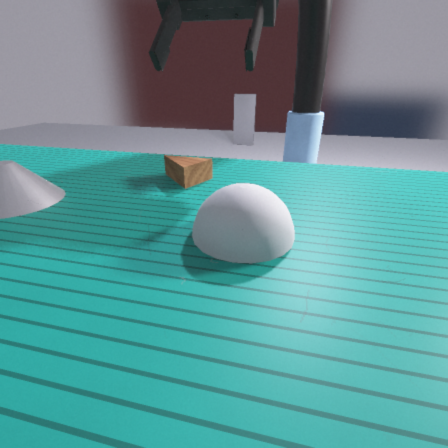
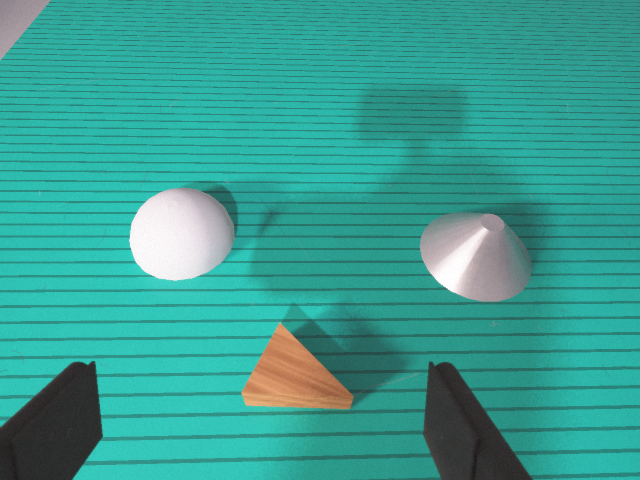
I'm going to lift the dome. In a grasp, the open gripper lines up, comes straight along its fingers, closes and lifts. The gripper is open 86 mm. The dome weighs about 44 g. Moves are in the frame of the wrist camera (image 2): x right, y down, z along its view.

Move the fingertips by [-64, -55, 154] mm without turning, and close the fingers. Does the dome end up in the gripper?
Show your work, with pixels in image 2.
Open fingertips: [126, 218] and [264, 220]
Their height above the table: 16 mm
Way in: clear.
The fingers overlap it by 24 mm from their tips.
Width at the pads: 61 mm
Once gripped, the pads press on it about 15° from head-on.
Weight: about 44 g
Center of mass: [180, 226]
The pads can hold that.
Answer: Yes.

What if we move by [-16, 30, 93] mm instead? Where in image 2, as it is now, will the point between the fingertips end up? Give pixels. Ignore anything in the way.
[256, 388]

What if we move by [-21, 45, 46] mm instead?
[225, 471]

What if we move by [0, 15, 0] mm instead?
[264, 457]

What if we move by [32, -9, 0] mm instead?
[387, 363]

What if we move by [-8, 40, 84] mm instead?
[271, 416]

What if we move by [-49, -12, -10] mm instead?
[54, 366]

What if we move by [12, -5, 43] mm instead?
[312, 340]
